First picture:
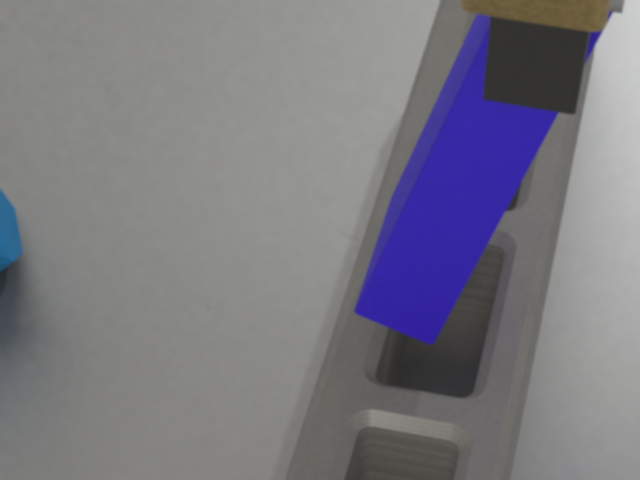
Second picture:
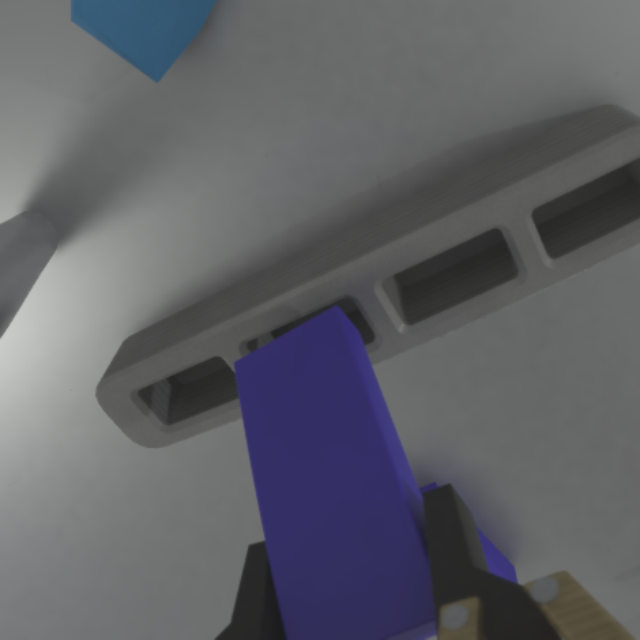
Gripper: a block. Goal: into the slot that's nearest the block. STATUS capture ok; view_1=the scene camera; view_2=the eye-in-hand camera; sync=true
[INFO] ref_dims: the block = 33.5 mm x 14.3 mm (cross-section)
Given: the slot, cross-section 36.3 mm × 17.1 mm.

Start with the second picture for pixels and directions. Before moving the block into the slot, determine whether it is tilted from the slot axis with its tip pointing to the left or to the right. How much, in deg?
18° left

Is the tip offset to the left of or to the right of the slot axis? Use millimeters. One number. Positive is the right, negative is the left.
-3

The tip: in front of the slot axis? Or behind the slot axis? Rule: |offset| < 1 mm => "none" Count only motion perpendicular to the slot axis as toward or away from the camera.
in front

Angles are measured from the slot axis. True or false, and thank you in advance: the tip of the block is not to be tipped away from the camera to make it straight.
False
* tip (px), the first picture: (411, 267)
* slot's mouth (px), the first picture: (442, 304)
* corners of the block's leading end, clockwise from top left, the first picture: (391, 195), (464, 225), (432, 346), (352, 313)
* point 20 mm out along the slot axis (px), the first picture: (445, 225)
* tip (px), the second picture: (296, 347)
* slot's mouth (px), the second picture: (309, 346)
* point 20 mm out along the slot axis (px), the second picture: (302, 389)
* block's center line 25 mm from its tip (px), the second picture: (315, 420)
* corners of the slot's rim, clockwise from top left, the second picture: (242, 347), (349, 298), (378, 343), (273, 387)
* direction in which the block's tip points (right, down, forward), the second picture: [-0.26, -0.60, 0.76]
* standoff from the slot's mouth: 8 mm
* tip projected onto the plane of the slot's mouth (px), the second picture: (299, 331)
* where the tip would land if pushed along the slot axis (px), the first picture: (411, 298)

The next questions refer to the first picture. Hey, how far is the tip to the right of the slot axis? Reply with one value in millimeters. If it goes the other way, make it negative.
-6
